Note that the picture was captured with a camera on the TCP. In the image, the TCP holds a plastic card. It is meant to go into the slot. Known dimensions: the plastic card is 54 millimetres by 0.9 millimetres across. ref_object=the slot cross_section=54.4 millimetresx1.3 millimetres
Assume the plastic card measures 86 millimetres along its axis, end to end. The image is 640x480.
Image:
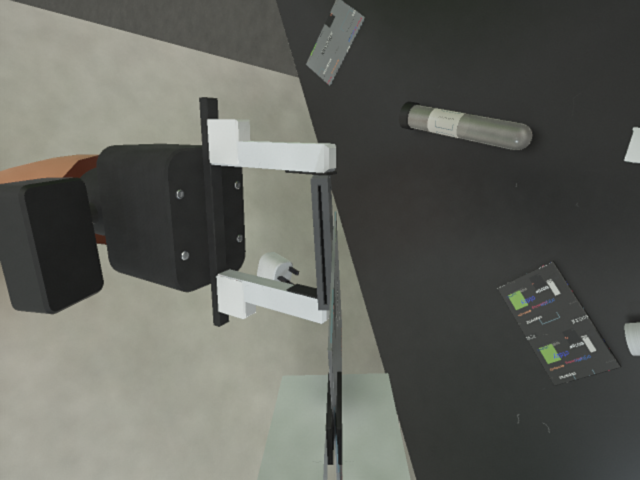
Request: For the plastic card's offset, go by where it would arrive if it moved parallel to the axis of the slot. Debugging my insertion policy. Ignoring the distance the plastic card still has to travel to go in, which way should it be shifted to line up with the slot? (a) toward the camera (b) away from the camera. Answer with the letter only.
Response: a

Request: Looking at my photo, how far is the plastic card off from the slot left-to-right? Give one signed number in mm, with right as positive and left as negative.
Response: +7.6 mm

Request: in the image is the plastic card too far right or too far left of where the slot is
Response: too far right

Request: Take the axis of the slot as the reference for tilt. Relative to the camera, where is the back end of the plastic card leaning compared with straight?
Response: Away from the camera

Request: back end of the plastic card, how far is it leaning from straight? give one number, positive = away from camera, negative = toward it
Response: +12°
